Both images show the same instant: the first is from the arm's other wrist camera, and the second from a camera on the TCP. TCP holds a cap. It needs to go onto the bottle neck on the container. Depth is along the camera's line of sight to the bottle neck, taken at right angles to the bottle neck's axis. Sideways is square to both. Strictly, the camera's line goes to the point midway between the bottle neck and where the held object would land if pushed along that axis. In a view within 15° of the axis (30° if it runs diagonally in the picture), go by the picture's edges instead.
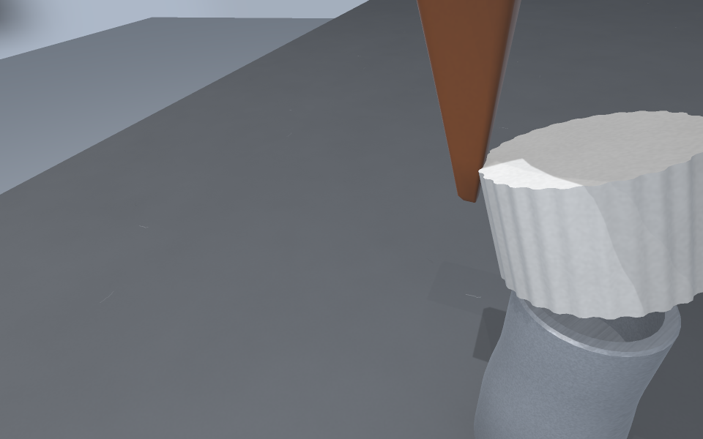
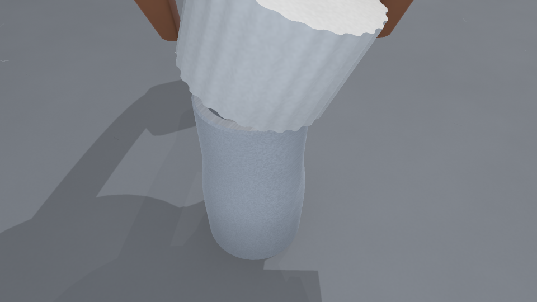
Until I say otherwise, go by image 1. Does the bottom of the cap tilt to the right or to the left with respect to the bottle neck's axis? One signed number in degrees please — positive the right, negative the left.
+20

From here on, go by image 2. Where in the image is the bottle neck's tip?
[252, 91]

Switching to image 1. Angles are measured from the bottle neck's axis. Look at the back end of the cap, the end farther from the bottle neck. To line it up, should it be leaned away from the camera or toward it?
Toward it

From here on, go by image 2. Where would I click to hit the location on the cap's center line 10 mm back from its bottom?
[272, 32]

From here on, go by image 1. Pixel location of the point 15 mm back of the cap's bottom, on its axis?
[587, 188]

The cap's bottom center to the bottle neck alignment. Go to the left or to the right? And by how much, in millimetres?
1.5 mm right

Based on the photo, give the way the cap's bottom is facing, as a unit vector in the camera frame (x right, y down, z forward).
[0.31, 0.88, 0.36]

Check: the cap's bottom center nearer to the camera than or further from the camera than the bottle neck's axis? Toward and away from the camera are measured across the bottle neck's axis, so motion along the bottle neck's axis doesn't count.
further

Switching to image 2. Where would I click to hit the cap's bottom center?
[256, 70]

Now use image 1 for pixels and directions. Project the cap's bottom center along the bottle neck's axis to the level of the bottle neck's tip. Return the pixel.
[586, 285]

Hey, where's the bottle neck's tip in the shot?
[593, 292]

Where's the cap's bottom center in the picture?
[596, 259]

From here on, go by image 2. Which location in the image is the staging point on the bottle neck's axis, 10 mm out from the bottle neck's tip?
[251, 54]

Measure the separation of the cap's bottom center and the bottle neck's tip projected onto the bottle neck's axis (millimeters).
6.9

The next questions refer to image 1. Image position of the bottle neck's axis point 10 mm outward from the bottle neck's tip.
[608, 253]

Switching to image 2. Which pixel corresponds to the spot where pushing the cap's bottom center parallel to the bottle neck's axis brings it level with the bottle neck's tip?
[256, 95]

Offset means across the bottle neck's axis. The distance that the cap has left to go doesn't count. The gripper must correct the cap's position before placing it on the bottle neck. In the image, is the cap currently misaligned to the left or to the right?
To the right

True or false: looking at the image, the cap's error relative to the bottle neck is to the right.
True

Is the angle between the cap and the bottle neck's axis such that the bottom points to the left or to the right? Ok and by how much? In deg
19° left
